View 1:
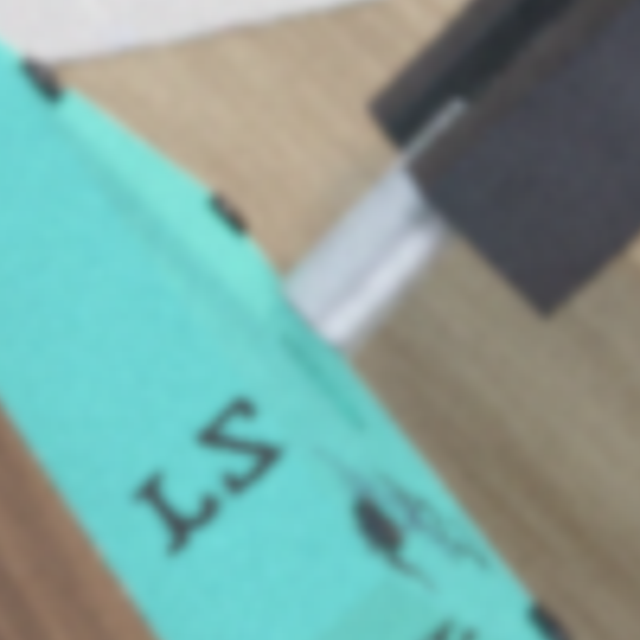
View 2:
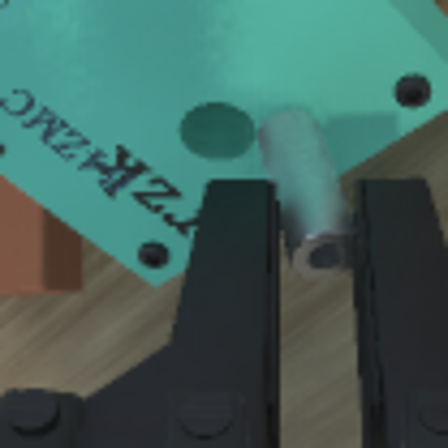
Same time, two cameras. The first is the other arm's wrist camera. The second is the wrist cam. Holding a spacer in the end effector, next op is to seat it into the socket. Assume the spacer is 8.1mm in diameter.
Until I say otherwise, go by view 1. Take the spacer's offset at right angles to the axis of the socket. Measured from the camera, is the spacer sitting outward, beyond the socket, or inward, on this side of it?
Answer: Outward
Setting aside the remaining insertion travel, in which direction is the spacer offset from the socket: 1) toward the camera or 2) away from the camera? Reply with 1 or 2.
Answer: 2
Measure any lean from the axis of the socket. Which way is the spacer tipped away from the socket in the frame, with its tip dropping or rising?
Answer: dropping
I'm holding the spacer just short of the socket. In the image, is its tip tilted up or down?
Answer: Down
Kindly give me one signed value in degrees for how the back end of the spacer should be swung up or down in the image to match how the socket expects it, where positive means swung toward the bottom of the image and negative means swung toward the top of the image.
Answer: +4°
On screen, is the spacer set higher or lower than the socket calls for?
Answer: higher
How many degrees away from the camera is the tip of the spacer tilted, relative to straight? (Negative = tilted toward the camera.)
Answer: -10°
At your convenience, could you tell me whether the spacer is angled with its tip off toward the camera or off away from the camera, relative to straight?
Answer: Toward
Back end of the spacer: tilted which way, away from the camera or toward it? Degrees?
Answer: Away from the camera, 10°
